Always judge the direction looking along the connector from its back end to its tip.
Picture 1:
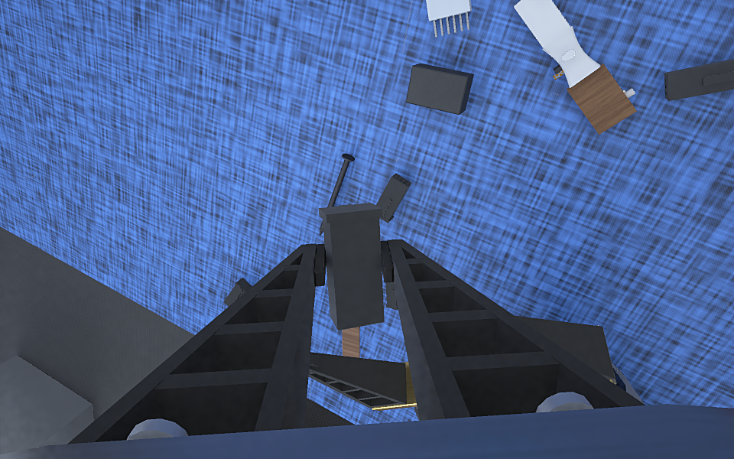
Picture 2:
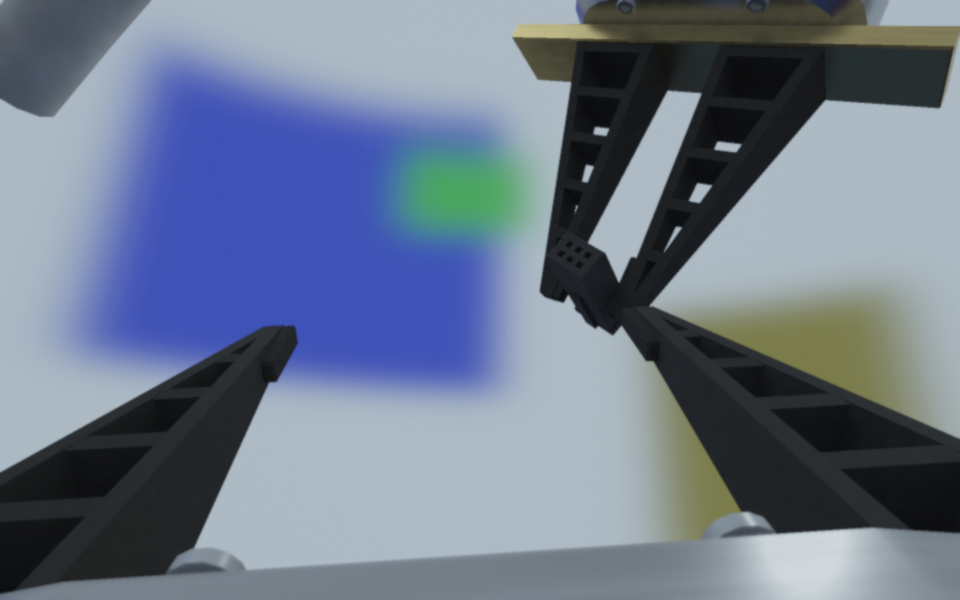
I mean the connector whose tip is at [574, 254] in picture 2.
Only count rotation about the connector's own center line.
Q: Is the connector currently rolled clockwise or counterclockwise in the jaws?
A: counterclockwise
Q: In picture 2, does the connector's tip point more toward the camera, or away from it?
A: toward
